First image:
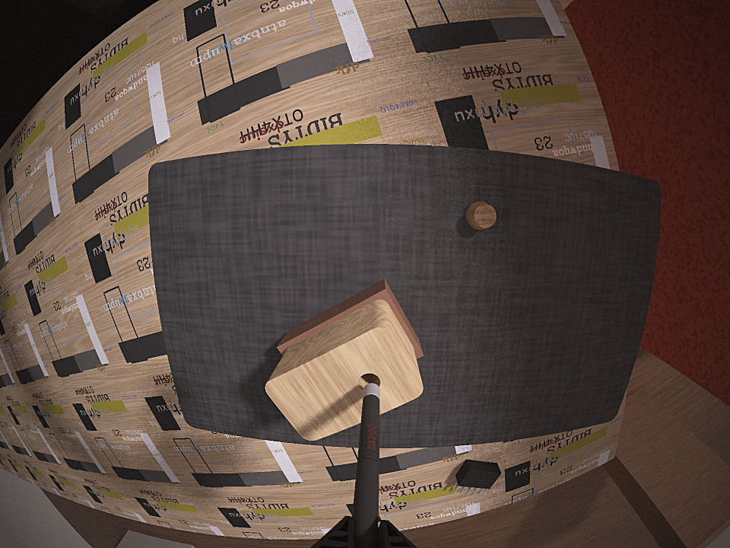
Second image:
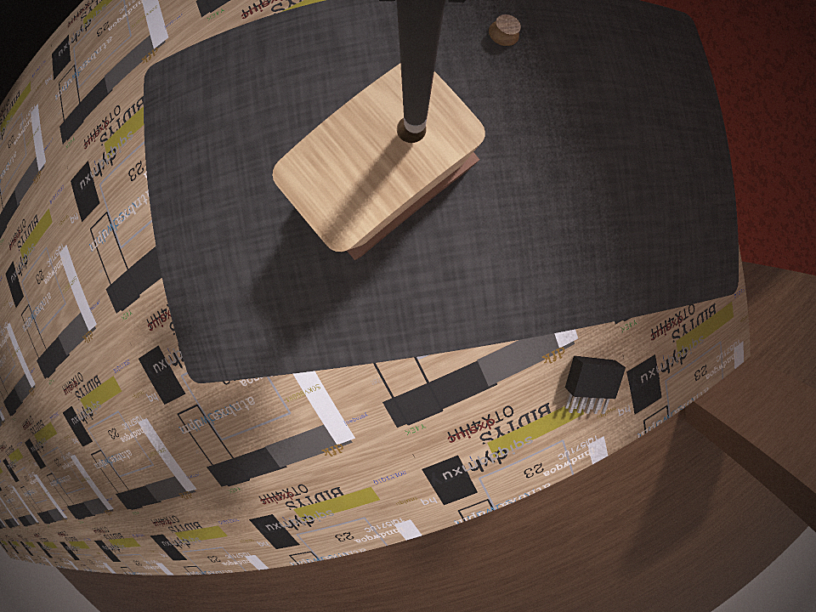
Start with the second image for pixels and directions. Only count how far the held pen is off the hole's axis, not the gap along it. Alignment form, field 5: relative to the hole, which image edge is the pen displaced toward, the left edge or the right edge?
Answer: Right edge

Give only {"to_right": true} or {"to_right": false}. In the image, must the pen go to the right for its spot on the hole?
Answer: {"to_right": false}

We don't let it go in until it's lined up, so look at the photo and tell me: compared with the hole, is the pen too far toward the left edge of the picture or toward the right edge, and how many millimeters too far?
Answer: Toward the right edge, 1.4 mm
